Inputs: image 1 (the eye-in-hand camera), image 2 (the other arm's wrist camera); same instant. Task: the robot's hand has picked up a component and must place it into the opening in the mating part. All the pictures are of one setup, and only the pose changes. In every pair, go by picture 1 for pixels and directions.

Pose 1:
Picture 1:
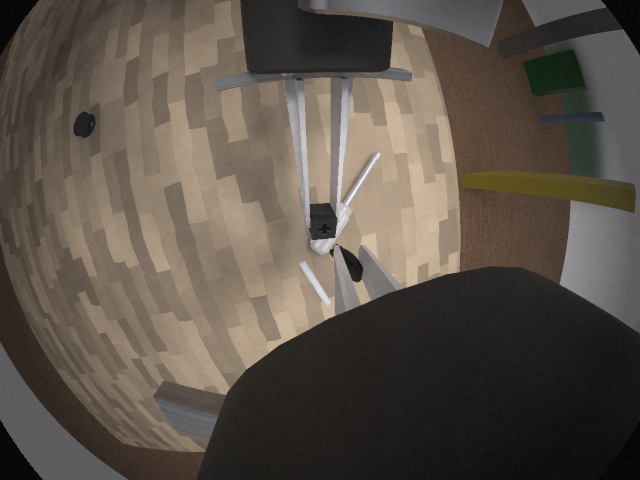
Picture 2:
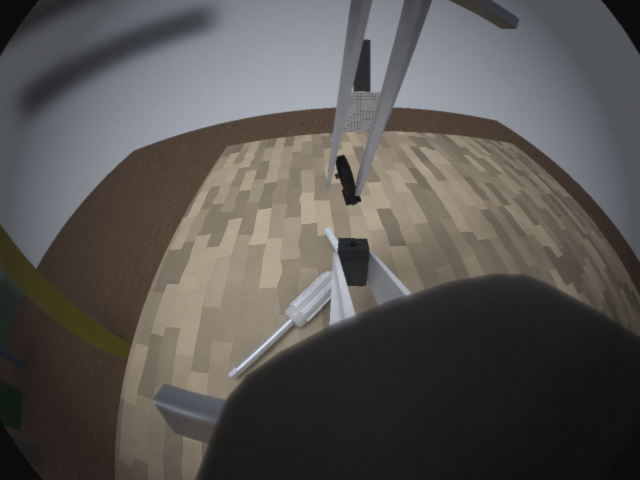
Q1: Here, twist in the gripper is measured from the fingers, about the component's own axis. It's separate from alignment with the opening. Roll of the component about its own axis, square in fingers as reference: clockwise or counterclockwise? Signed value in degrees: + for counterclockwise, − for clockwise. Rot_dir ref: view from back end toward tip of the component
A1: 0

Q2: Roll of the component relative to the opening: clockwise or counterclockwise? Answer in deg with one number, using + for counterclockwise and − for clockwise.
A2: 3

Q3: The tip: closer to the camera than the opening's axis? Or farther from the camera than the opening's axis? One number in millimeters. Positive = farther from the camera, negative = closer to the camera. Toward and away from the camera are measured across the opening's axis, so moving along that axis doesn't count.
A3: -1.2

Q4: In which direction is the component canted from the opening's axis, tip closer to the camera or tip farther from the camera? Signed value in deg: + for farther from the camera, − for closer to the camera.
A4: -6
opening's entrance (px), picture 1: [324, 229]

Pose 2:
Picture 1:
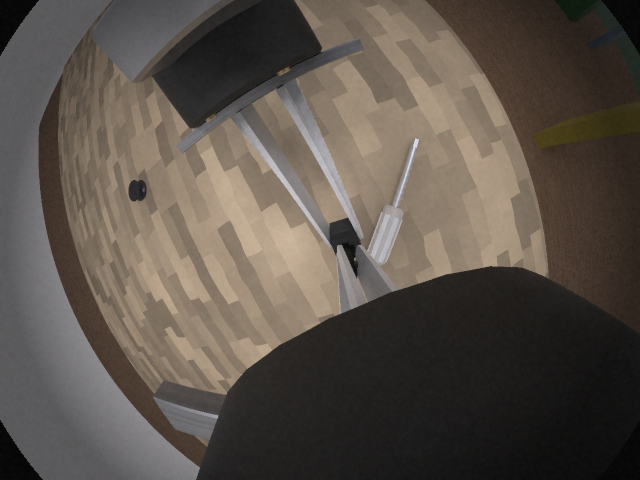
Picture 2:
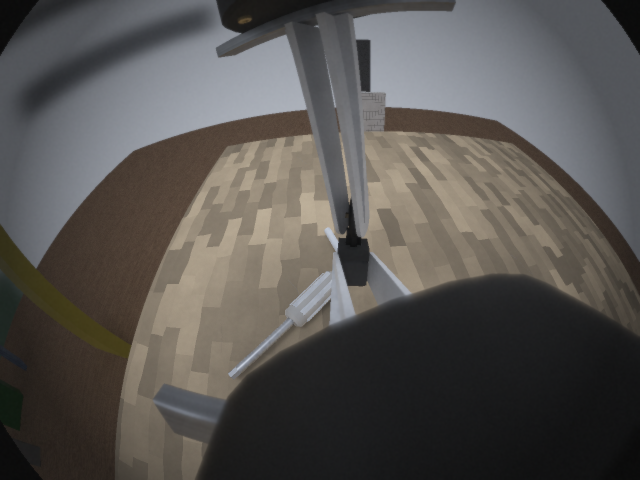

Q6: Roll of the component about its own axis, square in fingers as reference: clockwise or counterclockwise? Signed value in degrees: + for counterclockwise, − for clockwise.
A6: 21

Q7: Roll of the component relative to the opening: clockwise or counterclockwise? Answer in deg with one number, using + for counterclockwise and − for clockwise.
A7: 0

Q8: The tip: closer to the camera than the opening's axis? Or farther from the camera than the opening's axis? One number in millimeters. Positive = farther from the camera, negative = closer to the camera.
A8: 0.0

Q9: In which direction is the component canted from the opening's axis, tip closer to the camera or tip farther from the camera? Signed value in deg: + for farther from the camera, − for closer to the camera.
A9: 0
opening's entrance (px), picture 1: [347, 248]

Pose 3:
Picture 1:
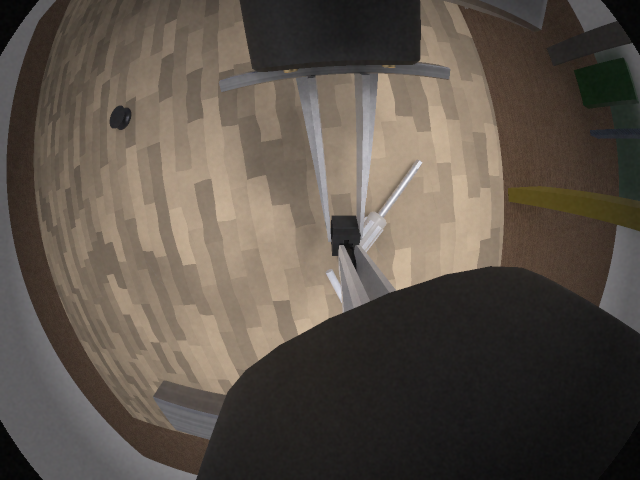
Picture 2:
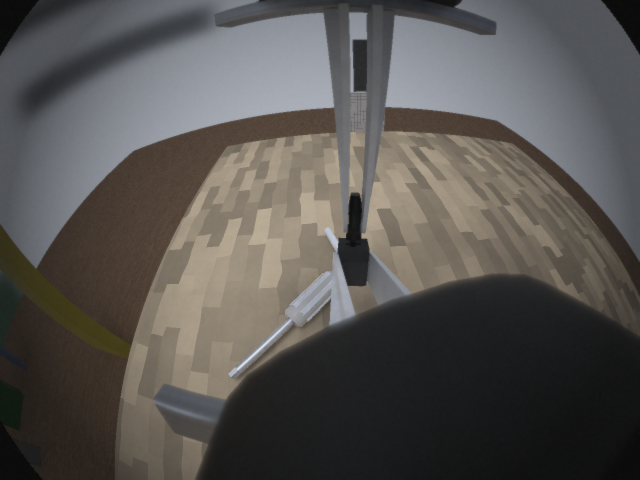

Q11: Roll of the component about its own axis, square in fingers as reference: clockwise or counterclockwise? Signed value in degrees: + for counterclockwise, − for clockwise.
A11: 0

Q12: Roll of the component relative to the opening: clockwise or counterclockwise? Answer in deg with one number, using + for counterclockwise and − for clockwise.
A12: 0

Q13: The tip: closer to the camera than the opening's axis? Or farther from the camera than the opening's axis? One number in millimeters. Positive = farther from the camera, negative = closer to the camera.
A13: 0.0

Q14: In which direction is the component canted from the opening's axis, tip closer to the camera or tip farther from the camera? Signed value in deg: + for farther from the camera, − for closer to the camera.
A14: 0
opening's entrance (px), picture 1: [346, 245]
